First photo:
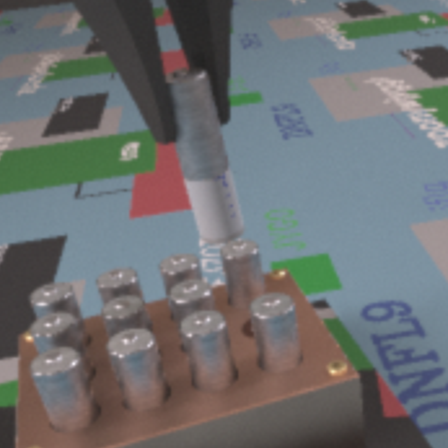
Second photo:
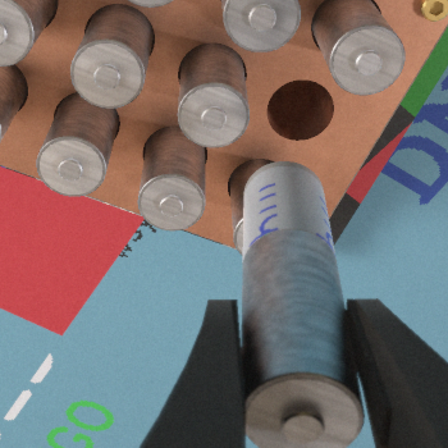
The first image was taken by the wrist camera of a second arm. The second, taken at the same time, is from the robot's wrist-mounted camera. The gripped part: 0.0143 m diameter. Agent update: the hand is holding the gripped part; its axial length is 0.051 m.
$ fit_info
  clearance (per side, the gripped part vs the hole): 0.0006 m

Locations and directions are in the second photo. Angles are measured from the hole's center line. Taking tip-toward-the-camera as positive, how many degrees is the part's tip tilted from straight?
-1.7 degrees
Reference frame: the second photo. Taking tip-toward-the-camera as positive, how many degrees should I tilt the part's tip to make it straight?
1.7 degrees
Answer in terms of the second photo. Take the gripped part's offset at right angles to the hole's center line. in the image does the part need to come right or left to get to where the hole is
right
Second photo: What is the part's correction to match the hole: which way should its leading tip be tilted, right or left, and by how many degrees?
Left, 3.2 degrees
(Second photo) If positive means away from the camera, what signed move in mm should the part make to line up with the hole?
+4 mm
